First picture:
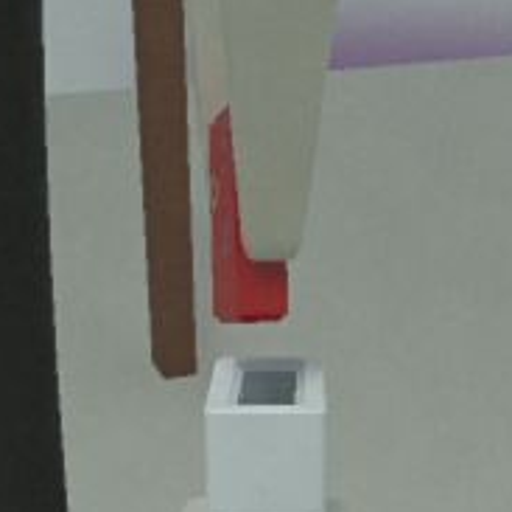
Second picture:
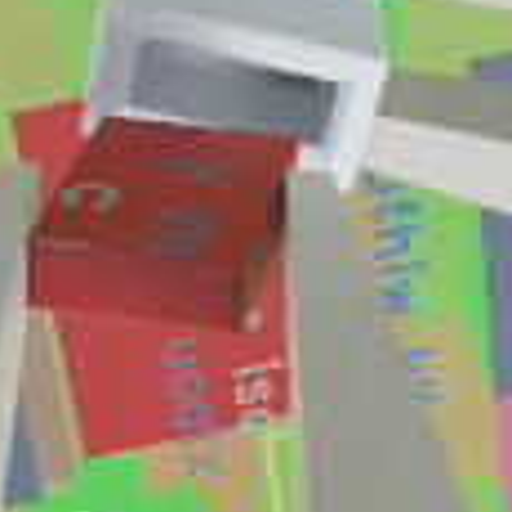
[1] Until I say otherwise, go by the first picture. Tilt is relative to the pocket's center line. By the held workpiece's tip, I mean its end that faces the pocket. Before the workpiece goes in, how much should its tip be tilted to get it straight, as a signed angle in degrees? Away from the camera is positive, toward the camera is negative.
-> +12.0°
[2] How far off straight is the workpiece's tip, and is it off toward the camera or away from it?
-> 12.0°, toward the camera
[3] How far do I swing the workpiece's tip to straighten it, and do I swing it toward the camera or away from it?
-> 12.0°, away from the camera
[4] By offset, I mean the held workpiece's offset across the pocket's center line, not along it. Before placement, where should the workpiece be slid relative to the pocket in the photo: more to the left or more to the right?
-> It should be slid more to the right.
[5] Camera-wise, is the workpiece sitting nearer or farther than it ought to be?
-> farther
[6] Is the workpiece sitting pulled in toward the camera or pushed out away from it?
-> Pushed out away from the camera, 2.2 mm.
